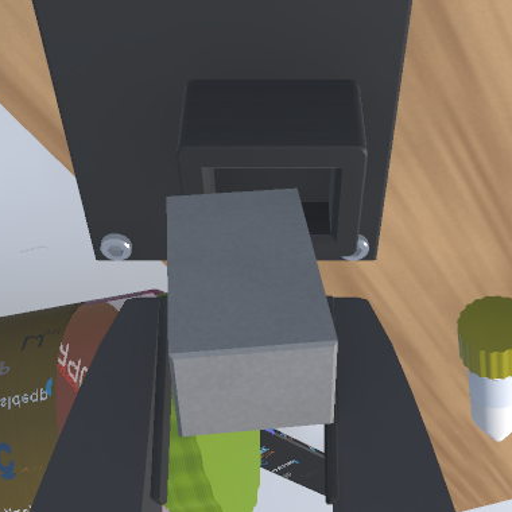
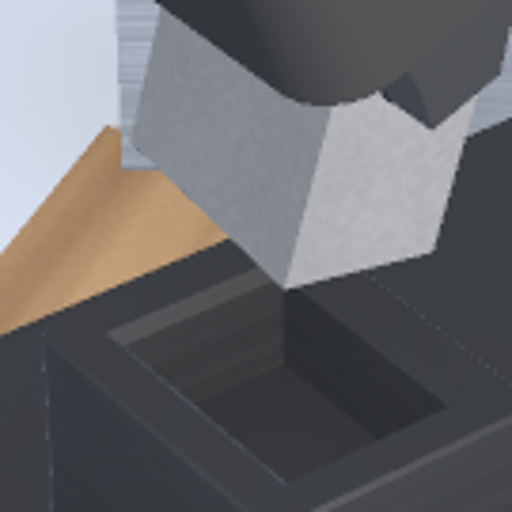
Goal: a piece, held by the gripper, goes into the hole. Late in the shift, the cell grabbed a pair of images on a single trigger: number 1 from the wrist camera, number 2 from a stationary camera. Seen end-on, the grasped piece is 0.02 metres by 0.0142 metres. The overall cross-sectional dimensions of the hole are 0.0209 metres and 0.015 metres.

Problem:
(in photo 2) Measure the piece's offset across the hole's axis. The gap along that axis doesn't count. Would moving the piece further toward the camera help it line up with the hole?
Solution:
Yes

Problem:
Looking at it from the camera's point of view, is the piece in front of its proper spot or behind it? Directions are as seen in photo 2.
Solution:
behind

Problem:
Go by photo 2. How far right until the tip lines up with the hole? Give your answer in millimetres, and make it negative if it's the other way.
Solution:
0.3

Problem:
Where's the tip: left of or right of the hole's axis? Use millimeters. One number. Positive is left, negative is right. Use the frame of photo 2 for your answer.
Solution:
0.3

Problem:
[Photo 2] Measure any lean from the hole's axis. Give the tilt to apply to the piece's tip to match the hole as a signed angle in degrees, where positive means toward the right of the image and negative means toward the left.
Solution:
+13°

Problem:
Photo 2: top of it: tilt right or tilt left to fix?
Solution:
left

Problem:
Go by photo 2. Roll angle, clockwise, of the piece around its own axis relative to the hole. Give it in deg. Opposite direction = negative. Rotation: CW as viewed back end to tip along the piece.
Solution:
0

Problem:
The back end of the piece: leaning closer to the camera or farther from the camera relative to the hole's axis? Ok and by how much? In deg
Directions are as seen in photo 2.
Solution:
1 degree farther
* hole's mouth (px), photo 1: (272, 206)
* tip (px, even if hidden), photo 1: (234, 229)
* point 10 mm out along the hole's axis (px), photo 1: (272, 248)
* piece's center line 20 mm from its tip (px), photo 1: (244, 306)
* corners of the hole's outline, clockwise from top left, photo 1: (208, 172), (335, 172), (330, 238), (213, 238)
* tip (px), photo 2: (279, 202)
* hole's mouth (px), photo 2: (284, 365)
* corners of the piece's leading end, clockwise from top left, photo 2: (137, 149), (274, 120), (421, 255), (284, 289)
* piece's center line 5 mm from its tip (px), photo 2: (293, 147)
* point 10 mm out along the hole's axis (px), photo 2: (283, 256)
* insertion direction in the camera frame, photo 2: [-0.02, 0.82, 0.57]
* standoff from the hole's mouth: 9.9 mm
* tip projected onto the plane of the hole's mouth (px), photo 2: (280, 308)
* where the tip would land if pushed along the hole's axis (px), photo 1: (236, 188)

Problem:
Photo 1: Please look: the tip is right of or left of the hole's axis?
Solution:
left

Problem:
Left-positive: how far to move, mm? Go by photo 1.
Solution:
-6.2 mm
